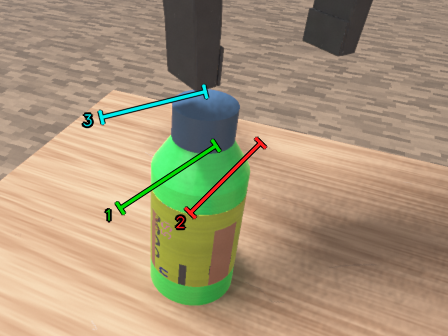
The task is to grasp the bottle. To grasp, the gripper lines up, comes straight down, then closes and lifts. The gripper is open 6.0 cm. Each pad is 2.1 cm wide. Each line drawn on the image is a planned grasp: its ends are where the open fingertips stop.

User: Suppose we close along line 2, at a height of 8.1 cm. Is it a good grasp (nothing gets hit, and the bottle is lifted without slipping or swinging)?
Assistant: No.
